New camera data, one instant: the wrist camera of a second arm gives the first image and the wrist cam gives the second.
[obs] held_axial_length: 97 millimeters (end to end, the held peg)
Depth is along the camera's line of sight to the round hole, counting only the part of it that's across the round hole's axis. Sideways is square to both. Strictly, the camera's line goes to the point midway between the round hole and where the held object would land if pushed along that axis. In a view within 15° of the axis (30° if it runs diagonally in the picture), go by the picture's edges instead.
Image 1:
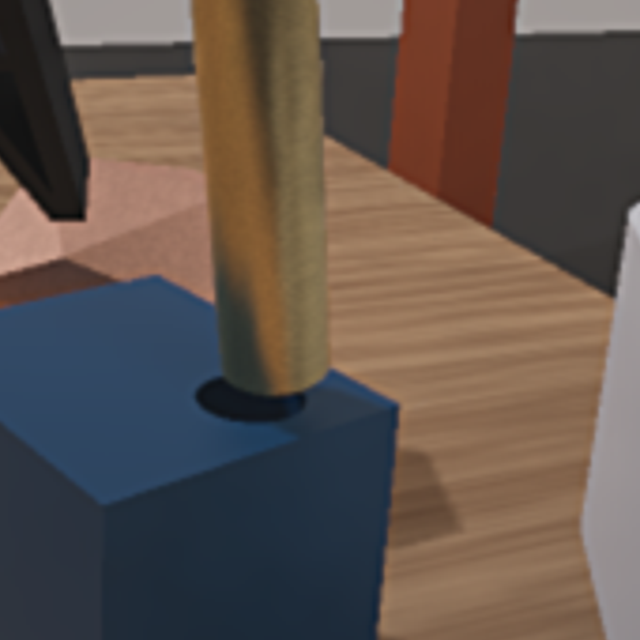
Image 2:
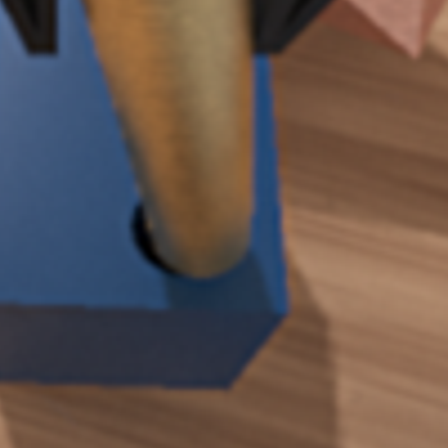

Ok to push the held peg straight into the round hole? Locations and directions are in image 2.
No. Swing the held peg's upper end 8° right and 7° farther from the camera, pivoting on its tip. Shift the held peg 3.5 mm left and 0.8 mm farther from the camera. Then push it straight in.
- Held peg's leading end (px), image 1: (275, 369)
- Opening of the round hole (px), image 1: (250, 397)
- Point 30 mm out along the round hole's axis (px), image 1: (260, 206)
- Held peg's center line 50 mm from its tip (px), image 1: (257, 49)
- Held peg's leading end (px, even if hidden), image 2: (201, 230)
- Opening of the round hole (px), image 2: (180, 228)
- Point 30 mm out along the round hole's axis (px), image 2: (204, 156)
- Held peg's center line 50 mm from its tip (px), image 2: (184, 112)
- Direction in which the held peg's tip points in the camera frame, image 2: [0.18, 0.41, 0.89]
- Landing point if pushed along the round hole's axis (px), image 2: (197, 239)
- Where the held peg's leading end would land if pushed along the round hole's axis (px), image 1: (274, 397)

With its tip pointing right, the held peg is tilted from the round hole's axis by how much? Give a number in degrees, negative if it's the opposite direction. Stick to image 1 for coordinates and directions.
6

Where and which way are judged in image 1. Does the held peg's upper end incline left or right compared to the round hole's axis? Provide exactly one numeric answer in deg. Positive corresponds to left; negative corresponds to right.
6

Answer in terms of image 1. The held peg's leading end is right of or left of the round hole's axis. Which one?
Right
